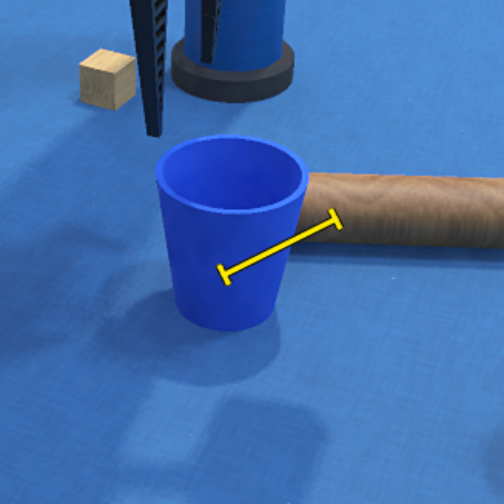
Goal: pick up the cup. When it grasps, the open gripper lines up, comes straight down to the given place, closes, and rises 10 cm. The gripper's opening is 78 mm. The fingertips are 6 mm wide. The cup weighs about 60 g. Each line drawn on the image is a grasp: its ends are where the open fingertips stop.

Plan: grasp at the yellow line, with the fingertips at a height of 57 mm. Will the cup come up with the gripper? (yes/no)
no
